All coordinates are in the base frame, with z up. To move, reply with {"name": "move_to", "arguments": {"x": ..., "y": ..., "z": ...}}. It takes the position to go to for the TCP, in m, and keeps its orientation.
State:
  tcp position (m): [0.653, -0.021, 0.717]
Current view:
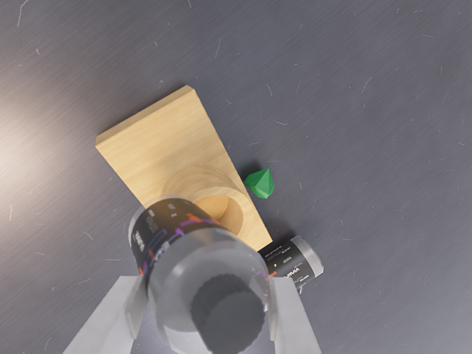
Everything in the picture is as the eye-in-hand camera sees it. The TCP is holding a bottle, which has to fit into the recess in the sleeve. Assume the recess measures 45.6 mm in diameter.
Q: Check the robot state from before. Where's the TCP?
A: [0.653, -0.021, 0.717]
